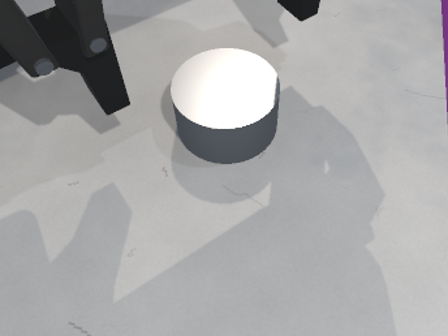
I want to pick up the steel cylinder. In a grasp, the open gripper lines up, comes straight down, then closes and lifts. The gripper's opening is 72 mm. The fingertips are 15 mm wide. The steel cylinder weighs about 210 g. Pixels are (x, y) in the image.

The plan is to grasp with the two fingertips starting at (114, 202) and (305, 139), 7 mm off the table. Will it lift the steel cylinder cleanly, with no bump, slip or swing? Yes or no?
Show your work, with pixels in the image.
Way in: clear.
The fingers overlap it by 15 mm from their tips.
They only catch its edge, so the first finger pushes it aside.
Answer: No
